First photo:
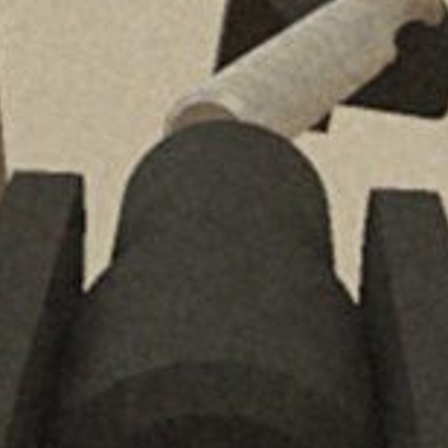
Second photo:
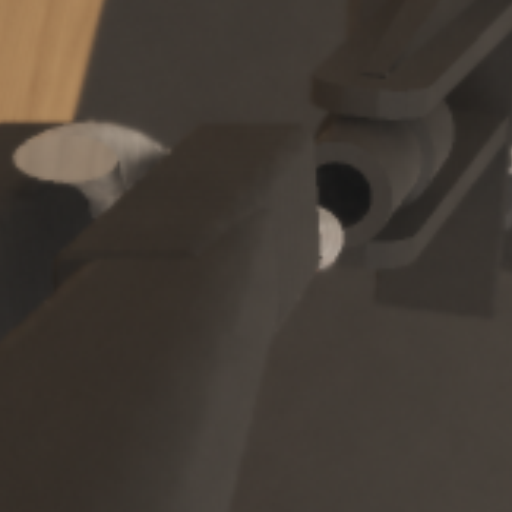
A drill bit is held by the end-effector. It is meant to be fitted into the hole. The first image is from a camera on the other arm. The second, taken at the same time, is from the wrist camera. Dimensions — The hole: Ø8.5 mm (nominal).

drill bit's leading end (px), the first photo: [208, 142]
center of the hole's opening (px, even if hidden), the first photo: [225, 220]
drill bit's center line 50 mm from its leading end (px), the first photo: [387, 13]
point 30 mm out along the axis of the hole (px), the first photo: [231, 92]
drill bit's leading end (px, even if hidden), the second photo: [311, 238]
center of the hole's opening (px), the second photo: [337, 195]
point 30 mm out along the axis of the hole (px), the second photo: [281, 258]
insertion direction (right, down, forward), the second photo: [0.00, -0.25, 0.97]
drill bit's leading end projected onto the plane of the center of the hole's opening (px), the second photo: [339, 207]
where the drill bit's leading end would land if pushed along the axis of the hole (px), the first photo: [202, 214]
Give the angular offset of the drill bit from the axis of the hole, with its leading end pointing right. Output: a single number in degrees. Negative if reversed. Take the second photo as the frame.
-1
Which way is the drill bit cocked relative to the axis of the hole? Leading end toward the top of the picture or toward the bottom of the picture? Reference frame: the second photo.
down
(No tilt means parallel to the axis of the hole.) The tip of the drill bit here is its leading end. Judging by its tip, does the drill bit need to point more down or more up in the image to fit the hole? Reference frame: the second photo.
up
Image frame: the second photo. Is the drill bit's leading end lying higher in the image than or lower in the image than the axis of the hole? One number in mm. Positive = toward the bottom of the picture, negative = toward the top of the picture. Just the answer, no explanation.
+1.5
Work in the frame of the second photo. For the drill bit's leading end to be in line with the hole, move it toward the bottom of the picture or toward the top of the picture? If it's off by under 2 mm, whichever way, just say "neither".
neither
